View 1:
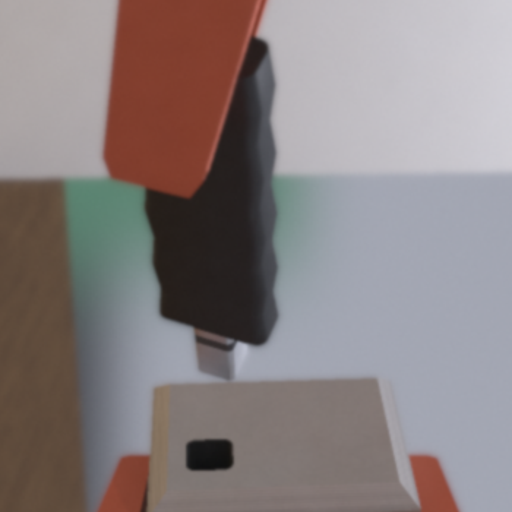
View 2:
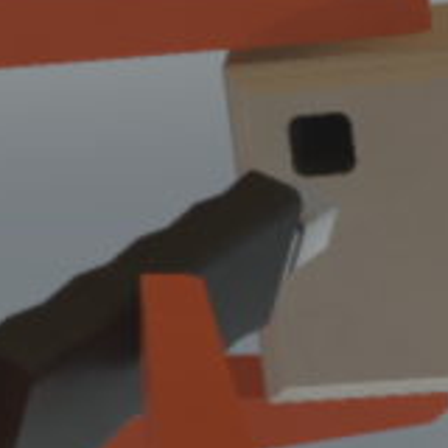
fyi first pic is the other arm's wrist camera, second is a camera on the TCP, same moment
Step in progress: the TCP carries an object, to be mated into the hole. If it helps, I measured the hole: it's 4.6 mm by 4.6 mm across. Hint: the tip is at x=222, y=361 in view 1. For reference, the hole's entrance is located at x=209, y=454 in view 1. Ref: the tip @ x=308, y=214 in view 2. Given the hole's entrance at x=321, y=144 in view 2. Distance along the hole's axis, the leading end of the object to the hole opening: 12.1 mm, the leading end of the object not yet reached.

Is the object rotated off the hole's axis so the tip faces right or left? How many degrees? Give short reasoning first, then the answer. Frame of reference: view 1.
Tip at x=222, y=361
20 mm back along its center line: x=212, y=234
If it were straight, that would be at x=221, y=183
The difference has a component of 9.3 px left
At about 11.3 px/mm, that's 9.3 / 11.3 = 0.8 mm
Its rear end leans asin(0.8 / 20) = 2° that way, so its tip points right
Answer: right, 2°
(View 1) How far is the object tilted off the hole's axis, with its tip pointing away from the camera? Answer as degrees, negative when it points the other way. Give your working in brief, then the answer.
If it were straight, the object would be seen about 54° from end-on
It's seen about 33° from end-on
Its rear end leans 54 - 33 = 21° toward the camera, so its tip points away from the camera
Answer: 21
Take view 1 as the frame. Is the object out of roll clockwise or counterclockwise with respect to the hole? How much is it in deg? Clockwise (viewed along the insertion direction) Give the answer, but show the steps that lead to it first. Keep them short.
Across its tip, its midline runs from x=203, y=355 to x=241, y=367
Matched to the hole, that would run from x=201, y=362 to x=243, y=360
So it's rolled about 24° clockwise
Answer: clockwise, 24°
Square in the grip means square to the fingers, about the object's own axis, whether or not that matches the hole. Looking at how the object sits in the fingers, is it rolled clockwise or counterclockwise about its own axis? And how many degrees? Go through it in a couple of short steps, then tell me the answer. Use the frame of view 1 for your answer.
Across its tip, its midline runs from x=203, y=355 to x=241, y=367
Square in the fingers, that would run from x=202, y=360 to x=243, y=362
So it's rolled about 16° clockwise
Answer: clockwise, 16°
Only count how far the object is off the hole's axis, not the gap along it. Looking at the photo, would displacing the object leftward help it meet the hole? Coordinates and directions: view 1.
Yes
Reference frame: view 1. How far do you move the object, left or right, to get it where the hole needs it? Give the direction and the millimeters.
1.4 mm left
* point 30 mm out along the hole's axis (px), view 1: x=205, y=202
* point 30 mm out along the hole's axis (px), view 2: x=285, y=284
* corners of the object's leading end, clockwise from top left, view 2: x=290, y=177, x=340, y=201, x=325, y=251, x=276, y=227
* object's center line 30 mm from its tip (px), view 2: x=92, y=359
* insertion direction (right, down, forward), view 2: [0.16, -0.17, 0.97]
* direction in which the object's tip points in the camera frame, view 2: [0.50, -0.15, 0.85]
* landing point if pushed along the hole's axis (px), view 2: x=321, y=162
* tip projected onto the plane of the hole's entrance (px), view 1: x=223, y=455
